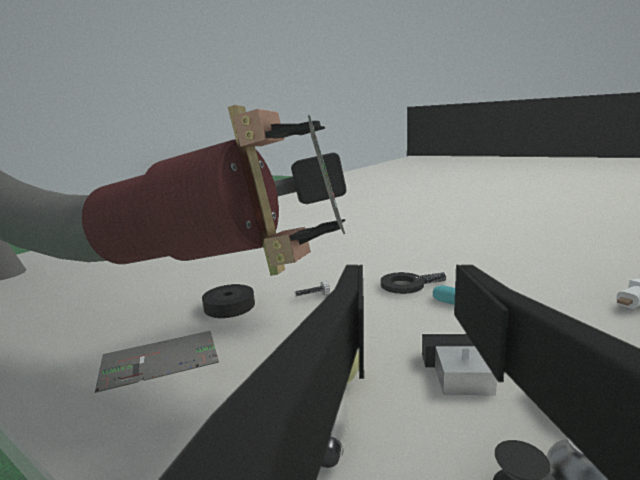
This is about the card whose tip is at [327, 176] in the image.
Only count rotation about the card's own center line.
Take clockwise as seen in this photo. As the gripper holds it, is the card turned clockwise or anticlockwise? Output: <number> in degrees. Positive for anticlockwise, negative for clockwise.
4

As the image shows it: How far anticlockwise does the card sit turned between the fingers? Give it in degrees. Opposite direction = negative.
4
